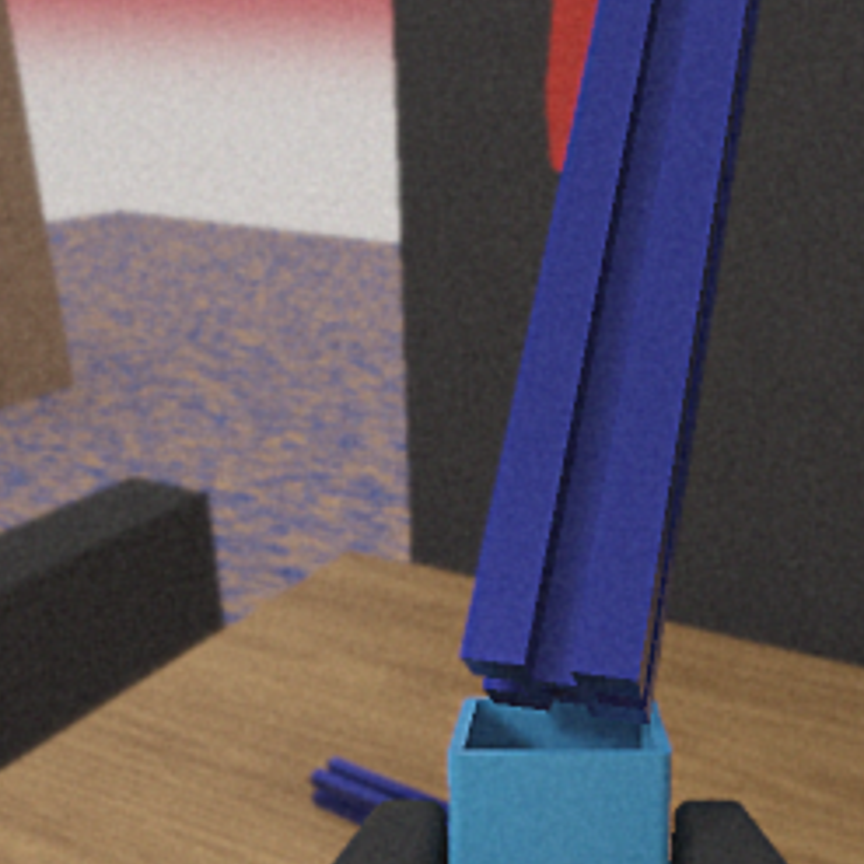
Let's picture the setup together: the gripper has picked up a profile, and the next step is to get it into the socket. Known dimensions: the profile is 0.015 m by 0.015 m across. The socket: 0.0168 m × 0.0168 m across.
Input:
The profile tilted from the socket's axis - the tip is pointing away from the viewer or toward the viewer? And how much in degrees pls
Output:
29 degrees toward
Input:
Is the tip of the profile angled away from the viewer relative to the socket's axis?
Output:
No
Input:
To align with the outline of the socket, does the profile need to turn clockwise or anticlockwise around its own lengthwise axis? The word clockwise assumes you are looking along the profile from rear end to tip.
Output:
Anticlockwise
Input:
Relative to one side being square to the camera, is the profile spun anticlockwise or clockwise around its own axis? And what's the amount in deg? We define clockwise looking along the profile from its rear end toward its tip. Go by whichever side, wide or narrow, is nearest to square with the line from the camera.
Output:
11 degrees clockwise
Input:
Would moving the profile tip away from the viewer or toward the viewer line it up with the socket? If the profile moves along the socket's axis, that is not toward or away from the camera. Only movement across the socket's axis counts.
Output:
Away
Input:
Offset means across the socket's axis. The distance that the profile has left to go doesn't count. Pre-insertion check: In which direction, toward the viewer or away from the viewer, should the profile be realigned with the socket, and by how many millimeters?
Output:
Away from the viewer, 6.0 mm
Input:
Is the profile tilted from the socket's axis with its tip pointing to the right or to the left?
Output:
Left
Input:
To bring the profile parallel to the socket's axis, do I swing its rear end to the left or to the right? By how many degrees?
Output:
10 degrees left
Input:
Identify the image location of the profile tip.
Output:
(559, 693)
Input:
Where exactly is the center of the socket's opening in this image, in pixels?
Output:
(559, 723)
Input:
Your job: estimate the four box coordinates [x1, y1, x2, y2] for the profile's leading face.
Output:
[458, 656, 649, 725]
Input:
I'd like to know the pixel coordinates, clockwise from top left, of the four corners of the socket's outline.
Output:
(476, 700), (642, 700), (656, 750), (462, 750)
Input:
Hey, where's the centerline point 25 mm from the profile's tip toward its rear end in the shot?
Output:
(605, 439)
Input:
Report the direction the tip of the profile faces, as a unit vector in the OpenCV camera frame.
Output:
[-0.17, 0.94, -0.30]
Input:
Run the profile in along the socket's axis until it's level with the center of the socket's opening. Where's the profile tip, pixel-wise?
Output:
(559, 742)
